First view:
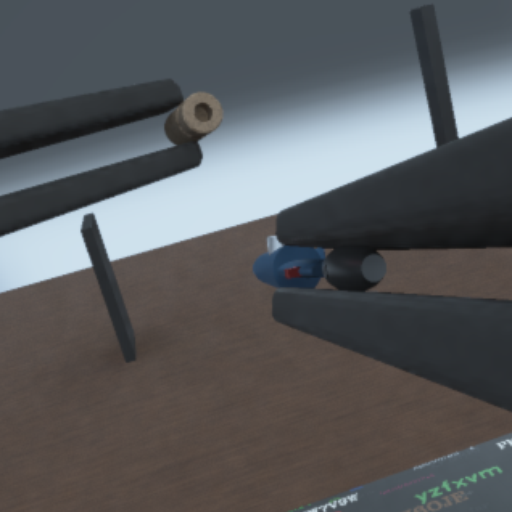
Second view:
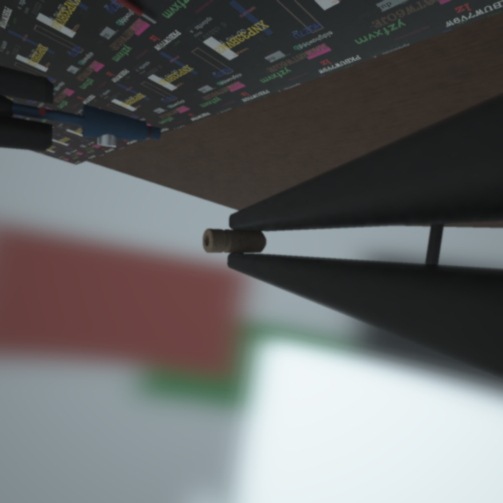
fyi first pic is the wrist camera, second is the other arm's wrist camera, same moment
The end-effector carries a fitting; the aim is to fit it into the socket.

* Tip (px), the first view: (261, 268)
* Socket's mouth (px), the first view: (203, 112)
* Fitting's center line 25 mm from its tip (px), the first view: (303, 268)
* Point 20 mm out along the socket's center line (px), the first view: (226, 94)
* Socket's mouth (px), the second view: (206, 240)
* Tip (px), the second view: (159, 133)
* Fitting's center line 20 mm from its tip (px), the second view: (91, 122)
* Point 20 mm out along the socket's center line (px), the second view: (151, 239)
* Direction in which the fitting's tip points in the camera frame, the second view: [0.86, 0.01, 0.51]
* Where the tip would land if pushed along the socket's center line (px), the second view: (213, 143)
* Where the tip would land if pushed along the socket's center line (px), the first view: (236, 268)
